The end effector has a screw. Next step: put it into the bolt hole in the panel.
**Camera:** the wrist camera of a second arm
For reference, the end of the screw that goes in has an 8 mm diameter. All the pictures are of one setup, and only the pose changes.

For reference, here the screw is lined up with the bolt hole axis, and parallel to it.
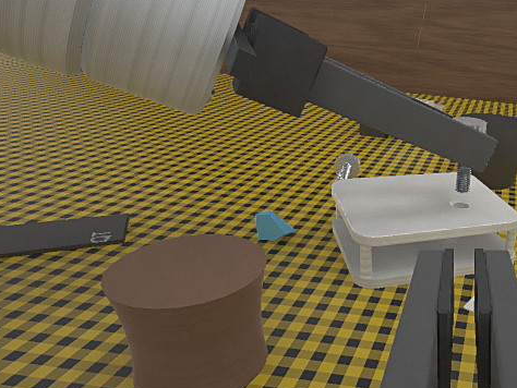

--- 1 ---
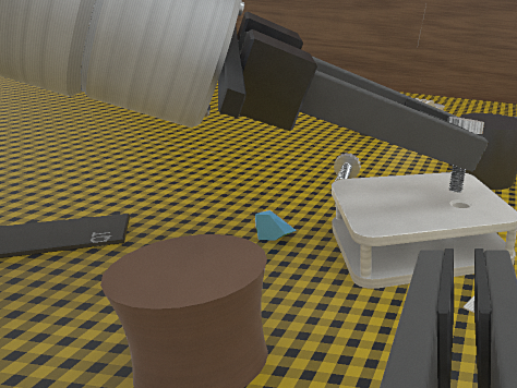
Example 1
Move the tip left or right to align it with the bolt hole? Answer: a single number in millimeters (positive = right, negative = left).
3.7
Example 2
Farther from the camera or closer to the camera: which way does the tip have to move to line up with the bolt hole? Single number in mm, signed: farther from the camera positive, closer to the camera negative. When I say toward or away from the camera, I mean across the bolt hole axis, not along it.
1.4
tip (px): [455, 191]
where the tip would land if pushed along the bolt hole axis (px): [454, 204]

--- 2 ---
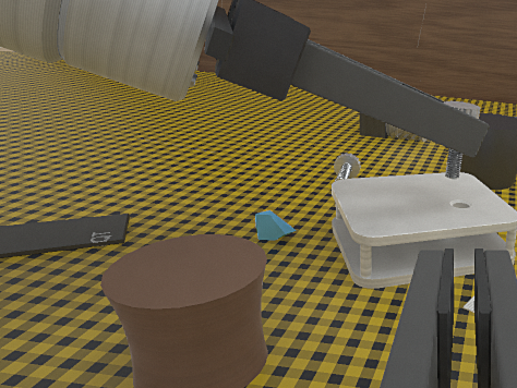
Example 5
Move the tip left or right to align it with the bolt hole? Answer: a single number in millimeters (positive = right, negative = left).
6.1
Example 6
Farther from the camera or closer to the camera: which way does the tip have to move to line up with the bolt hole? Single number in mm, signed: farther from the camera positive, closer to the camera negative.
1.2
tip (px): [452, 176]
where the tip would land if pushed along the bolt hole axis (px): [449, 203]
